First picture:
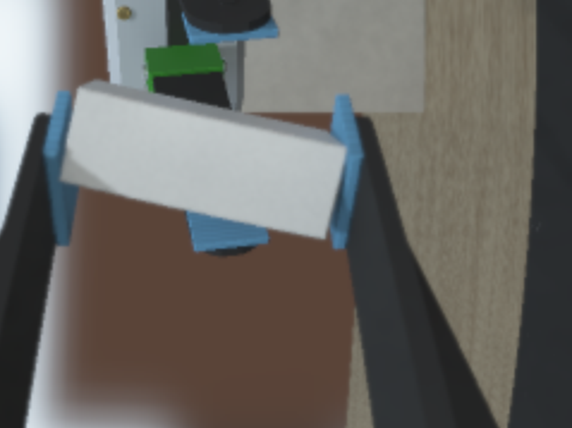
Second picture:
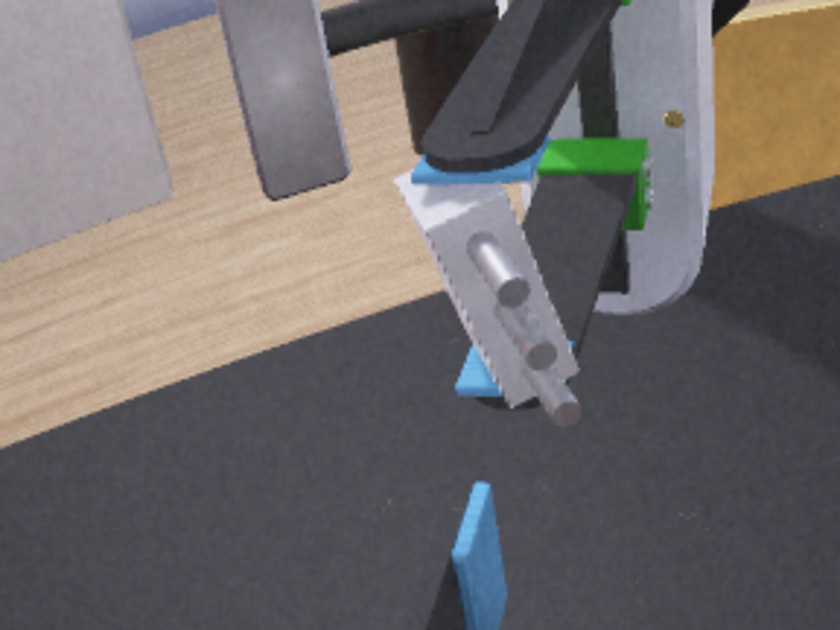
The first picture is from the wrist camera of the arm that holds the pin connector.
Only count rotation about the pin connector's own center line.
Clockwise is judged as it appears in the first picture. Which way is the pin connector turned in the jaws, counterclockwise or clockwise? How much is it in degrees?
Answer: 12 deg clockwise
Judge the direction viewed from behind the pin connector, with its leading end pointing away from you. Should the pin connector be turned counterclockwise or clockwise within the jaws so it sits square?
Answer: counterclockwise
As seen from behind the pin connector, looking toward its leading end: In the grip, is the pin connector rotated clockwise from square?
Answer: yes
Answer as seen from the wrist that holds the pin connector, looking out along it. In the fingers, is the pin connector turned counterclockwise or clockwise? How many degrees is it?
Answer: 12 deg clockwise
